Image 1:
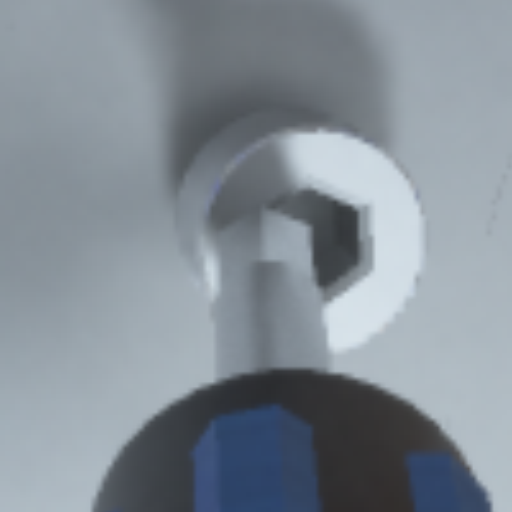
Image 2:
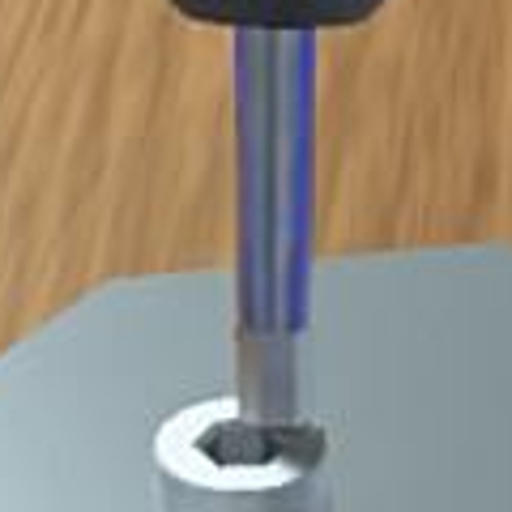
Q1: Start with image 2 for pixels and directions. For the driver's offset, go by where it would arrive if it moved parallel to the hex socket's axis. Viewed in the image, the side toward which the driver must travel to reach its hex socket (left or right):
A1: Left

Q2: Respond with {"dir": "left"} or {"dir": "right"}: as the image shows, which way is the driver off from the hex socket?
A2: {"dir": "right"}

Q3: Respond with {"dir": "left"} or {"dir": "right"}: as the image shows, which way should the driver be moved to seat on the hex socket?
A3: {"dir": "left"}

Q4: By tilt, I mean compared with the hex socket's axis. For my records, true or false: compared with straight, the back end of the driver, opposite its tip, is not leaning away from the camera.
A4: False

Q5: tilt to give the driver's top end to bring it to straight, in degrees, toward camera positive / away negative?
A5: +16°

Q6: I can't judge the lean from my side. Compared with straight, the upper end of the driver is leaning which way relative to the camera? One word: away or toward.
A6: away

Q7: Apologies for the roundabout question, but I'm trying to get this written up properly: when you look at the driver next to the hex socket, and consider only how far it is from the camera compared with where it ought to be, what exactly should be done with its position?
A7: Move it closer to the camera

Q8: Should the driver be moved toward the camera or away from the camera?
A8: toward the camera

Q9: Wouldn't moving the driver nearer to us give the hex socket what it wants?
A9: Yes
